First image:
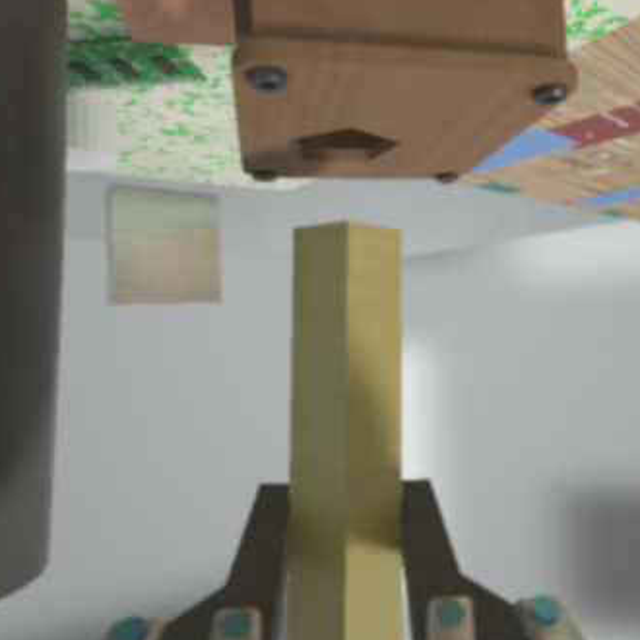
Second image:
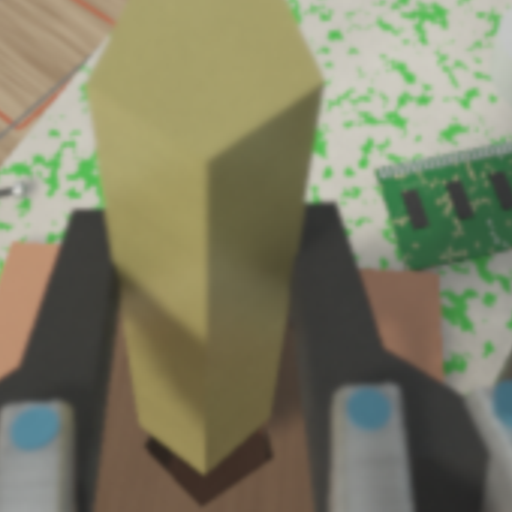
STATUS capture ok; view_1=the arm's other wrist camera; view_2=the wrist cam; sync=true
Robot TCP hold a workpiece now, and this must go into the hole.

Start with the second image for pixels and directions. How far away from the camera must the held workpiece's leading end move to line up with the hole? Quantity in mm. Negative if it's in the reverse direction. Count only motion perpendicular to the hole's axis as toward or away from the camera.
0.8
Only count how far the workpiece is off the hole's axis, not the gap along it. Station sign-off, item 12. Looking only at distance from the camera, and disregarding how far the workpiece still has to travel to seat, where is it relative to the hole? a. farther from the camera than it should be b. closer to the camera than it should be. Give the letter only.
b
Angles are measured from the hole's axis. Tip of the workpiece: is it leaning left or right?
Left.
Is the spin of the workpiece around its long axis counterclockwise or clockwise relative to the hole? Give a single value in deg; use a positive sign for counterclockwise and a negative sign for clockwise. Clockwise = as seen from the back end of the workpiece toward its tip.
8.2
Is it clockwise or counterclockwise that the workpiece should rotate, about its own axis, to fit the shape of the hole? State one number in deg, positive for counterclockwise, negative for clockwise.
-8.2
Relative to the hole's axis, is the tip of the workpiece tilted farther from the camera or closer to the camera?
Farther
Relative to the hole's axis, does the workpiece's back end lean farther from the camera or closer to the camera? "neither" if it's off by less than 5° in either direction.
neither
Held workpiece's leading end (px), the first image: (347,232)
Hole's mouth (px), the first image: (342,147)
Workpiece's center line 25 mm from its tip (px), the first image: (347,346)
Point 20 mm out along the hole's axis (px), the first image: (346,236)
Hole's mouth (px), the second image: (211,428)
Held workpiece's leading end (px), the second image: (205,398)
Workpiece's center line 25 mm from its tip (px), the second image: (205,347)
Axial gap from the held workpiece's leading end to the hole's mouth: 19.1 mm
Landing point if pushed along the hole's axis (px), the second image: (210,433)
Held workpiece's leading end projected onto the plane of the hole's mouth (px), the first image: (343,146)
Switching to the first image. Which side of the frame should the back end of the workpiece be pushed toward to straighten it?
Right
